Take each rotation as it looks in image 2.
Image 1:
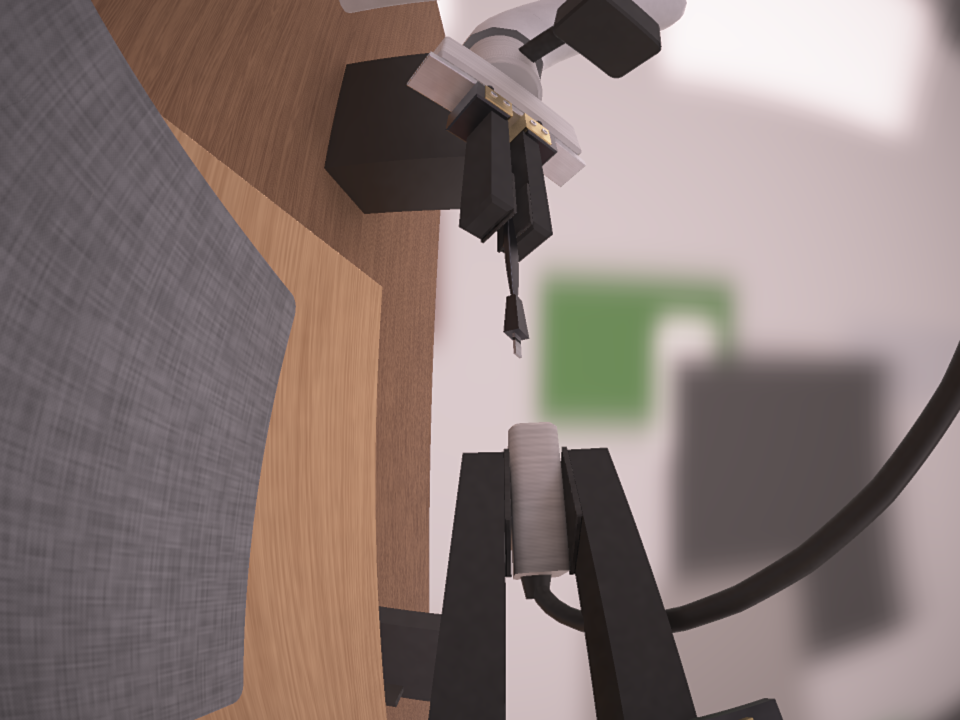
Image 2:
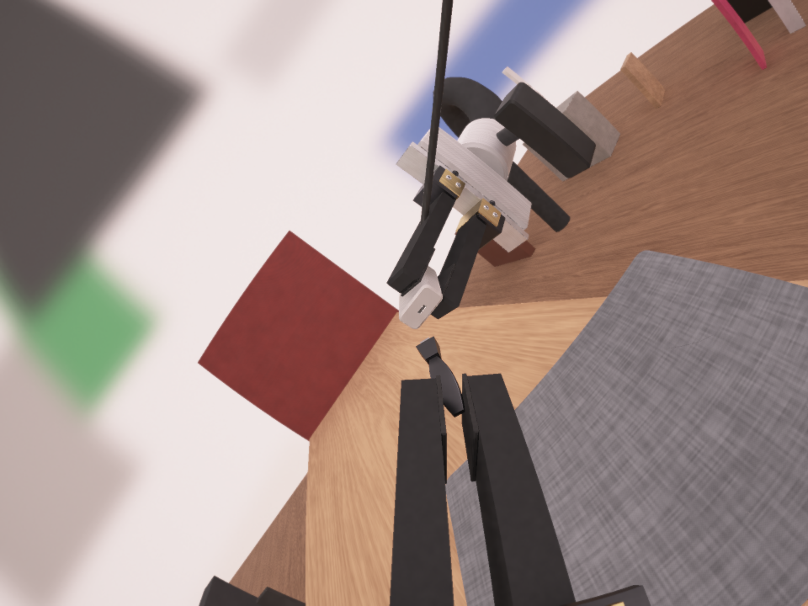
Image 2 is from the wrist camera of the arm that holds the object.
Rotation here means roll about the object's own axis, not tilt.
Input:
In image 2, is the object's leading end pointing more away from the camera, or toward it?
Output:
Away

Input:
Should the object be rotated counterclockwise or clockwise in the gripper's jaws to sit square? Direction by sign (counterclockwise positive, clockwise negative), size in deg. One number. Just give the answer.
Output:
-25
